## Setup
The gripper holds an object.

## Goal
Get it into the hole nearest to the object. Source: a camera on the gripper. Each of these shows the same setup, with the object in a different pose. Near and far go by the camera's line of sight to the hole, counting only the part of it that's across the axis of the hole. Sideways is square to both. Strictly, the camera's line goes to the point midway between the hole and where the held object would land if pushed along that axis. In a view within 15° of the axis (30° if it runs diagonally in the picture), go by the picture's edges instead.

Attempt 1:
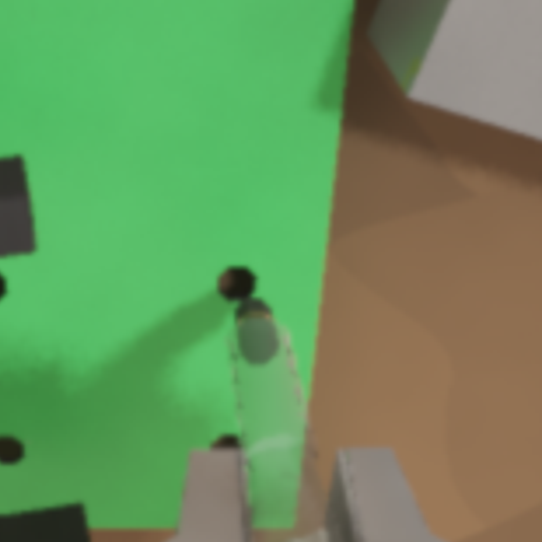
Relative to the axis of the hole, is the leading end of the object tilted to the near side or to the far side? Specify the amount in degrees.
far side, 2.6°
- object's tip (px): (252, 313)
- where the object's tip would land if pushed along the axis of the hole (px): (247, 282)

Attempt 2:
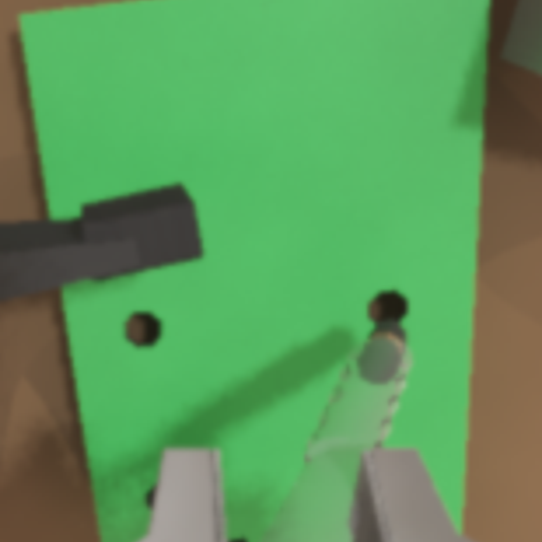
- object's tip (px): (388, 337)
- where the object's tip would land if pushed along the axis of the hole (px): (377, 309)
